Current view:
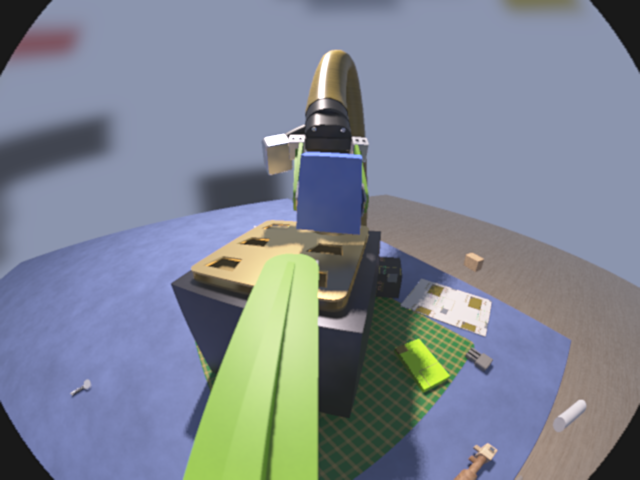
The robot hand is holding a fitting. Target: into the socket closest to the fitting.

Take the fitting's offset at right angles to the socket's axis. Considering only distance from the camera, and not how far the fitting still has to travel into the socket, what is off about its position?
It is too far from the camera
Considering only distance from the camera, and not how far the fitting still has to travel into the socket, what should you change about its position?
Move it closer to the camera
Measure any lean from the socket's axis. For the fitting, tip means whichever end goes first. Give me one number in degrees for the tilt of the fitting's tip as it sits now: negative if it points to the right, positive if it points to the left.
+4°
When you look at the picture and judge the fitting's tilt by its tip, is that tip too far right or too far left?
The tip is too far left.
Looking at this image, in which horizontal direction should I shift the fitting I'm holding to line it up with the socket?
To the left.
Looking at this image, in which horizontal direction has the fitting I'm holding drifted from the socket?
To the right.
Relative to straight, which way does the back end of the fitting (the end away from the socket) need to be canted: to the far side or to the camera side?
Far side
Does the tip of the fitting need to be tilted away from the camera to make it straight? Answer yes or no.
no
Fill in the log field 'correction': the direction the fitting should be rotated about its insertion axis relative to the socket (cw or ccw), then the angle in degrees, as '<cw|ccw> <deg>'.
cw 9
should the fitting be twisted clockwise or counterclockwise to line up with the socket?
clockwise
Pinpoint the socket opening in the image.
(326, 248)
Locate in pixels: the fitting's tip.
(328, 233)
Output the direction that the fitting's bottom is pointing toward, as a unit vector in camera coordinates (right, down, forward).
[-0.03, 0.89, 0.46]
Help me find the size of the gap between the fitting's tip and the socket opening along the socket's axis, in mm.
11.3 mm
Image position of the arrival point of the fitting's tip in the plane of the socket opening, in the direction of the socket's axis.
(329, 244)
